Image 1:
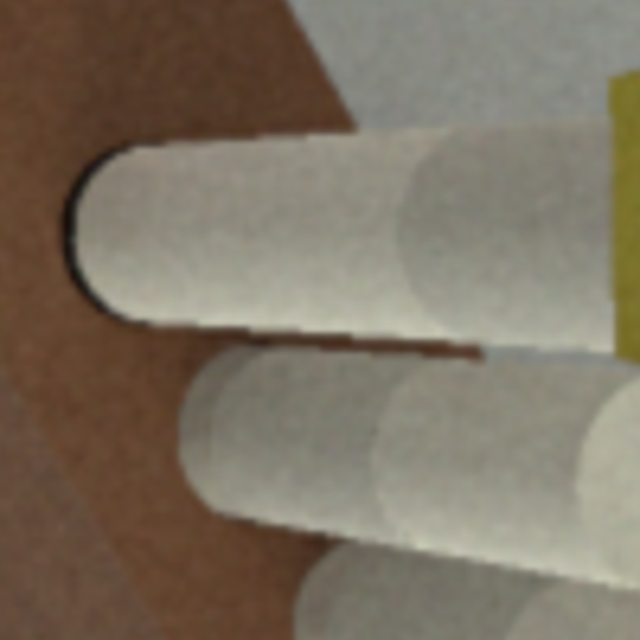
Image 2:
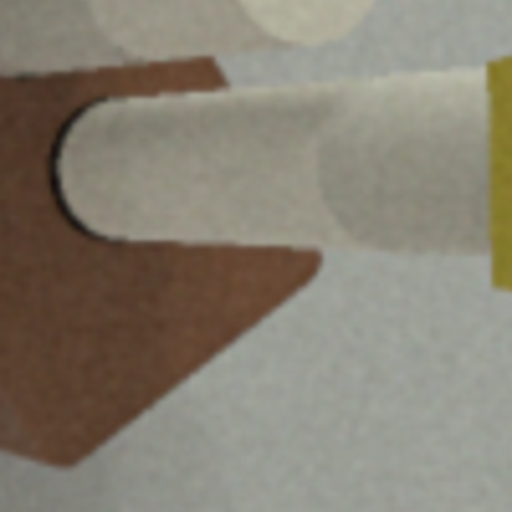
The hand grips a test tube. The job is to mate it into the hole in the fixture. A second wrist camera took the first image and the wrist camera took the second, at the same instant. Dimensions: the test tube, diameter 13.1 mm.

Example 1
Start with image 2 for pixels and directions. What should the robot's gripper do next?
It's lined up and straight, so slide it straight in.
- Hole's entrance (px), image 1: [142, 233]
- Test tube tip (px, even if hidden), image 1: [147, 234]
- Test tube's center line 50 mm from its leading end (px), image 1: [542, 233]
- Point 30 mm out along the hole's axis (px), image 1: [352, 229]
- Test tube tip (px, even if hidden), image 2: [117, 169]
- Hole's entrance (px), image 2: [114, 169]
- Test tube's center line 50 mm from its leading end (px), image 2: [433, 163]
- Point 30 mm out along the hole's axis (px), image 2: [282, 169]
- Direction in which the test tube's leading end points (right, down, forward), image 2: [-0.42, 0.03, 0.91]
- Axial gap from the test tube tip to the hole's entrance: 0.09 cm
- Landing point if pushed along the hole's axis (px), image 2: [113, 169]
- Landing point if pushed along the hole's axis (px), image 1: [142, 234]
